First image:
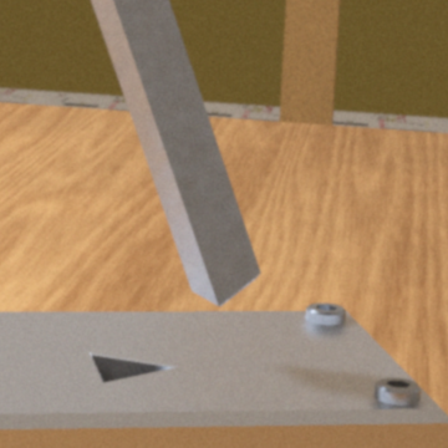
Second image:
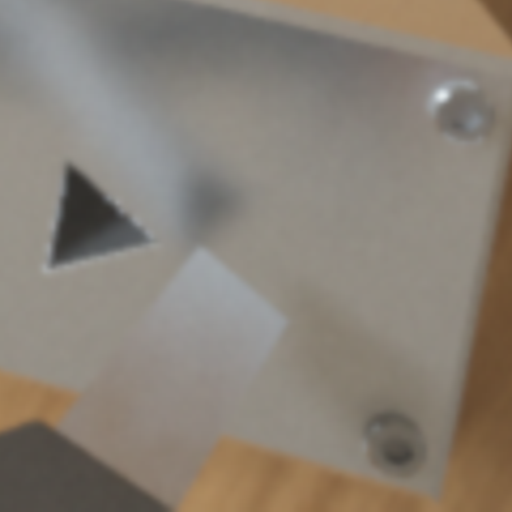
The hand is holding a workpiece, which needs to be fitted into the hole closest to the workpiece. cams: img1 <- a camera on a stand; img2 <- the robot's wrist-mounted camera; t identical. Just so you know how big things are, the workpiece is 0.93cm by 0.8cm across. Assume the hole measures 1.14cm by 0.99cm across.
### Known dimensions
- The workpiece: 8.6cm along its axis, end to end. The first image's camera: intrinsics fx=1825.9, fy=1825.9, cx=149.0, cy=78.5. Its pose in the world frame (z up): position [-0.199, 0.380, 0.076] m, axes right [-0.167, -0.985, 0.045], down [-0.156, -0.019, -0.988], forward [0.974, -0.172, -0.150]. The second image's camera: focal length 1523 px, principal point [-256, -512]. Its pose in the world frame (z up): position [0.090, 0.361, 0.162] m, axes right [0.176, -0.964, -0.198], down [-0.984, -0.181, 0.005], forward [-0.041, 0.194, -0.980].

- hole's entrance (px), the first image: [124, 367]
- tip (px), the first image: [224, 293]
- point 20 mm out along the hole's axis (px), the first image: [131, 209]
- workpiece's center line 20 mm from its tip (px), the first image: [174, 146]
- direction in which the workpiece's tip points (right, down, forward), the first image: [0.32, 0.93, 0.21]
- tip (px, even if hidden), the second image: [229, 302]
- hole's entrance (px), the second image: [90, 225]
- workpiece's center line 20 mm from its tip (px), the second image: [164, 398]
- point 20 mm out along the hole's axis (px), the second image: [96, 334]
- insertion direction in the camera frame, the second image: [0.20, -0.01, 0.98]
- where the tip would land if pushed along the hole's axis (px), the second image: [219, 252]
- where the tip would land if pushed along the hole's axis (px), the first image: [221, 364]
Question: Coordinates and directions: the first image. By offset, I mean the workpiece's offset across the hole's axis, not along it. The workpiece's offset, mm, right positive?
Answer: 12.1 mm
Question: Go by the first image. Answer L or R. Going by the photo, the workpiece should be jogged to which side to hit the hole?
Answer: L
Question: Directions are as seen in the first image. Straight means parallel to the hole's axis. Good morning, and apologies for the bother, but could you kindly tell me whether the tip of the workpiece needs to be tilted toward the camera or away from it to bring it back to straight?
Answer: Toward
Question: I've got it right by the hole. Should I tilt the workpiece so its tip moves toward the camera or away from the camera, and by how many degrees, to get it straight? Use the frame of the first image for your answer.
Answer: Tip toward the camera, 5°
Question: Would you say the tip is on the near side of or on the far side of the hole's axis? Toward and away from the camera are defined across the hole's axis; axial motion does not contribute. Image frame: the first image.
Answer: far side
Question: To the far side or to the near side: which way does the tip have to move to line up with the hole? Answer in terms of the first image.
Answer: near side
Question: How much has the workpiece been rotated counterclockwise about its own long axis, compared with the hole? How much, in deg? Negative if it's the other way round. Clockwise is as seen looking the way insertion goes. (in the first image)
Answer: +10
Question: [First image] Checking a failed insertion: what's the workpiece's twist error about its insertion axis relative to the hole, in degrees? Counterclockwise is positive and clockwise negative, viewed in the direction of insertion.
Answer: 10°
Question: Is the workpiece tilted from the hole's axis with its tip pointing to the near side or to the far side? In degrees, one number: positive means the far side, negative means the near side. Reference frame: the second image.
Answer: +7
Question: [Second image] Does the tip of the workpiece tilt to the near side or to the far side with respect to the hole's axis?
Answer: far side
